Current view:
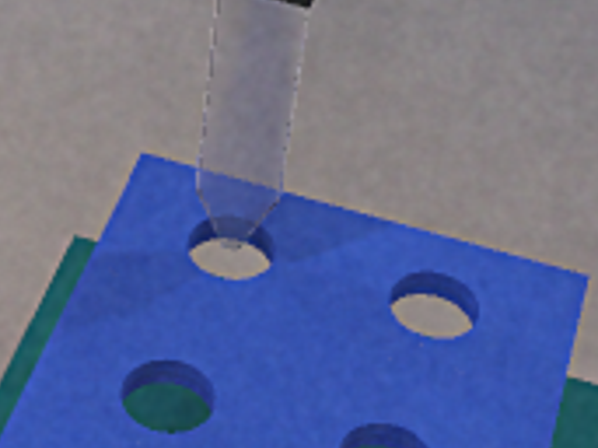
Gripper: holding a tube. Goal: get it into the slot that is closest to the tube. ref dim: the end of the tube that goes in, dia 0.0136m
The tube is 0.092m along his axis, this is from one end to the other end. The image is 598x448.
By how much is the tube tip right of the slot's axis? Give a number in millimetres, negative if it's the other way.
-0.1
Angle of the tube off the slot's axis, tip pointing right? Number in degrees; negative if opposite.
1
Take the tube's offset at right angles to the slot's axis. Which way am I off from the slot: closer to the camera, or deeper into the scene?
Closer to the camera.
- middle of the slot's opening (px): (231, 247)
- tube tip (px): (231, 242)
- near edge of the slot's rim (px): (226, 278)
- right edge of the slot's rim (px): (275, 253)
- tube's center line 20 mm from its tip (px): (243, 150)
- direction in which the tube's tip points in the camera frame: [-0.06, 0.73, 0.68]
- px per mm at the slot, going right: 6.2
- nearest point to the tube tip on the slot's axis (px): (233, 236)
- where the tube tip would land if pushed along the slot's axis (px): (229, 253)
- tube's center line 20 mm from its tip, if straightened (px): (244, 151)
